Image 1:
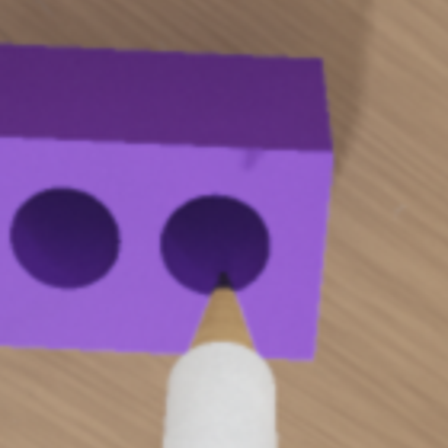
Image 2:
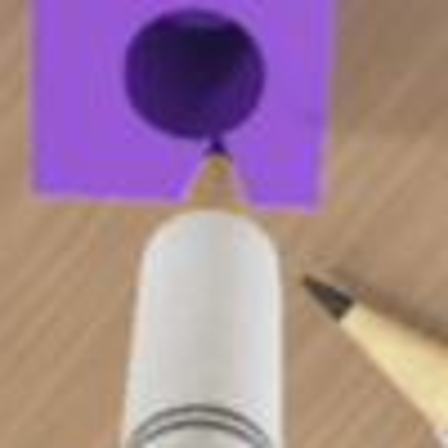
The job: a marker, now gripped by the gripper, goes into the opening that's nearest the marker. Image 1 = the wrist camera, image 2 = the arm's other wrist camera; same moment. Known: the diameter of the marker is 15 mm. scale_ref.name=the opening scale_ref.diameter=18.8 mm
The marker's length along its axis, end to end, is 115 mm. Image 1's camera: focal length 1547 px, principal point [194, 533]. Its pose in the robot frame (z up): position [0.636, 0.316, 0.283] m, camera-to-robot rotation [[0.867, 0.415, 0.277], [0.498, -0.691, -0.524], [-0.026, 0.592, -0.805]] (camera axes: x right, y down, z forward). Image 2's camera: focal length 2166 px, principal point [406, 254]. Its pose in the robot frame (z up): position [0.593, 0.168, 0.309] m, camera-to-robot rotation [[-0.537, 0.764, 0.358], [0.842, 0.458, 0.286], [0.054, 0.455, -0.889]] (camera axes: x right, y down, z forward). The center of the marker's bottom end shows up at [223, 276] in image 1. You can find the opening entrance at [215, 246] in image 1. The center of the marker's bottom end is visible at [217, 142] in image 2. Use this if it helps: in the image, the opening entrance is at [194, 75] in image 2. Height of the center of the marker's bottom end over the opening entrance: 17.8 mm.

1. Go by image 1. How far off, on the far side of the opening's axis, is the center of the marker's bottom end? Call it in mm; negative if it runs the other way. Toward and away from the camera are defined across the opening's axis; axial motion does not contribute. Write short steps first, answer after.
Image 1: leading end at [223, 276], opening at [215, 246]
Image 2: leading end at [217, 142], opening at [194, 75]
Let g be the gap along the axis, d the offset away from image 1's camera, and s the offset to the right in image 1
s ≈ 1.6 mm
In image 1 it looks 4.6 mm out along the axis: 0.44 g + 0.9 d - 0.01 s = 4.6
In image 2 it looks 3.6 mm across the axis (right is positive): -1.0 d + 0.06 s = 3.6
Solving: g = 17.7 mm, d = -3.5 mm
So: -3.5
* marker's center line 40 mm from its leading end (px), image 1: [220, 409]
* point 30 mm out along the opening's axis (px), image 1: [212, 333]
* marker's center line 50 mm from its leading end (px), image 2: [206, 340]
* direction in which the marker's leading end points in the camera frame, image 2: [-0.05, -0.45, 0.89]
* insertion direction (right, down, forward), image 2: [-0.05, -0.45, 0.89]
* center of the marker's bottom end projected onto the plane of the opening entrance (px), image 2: [220, 87]
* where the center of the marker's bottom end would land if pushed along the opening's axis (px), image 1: [225, 227]
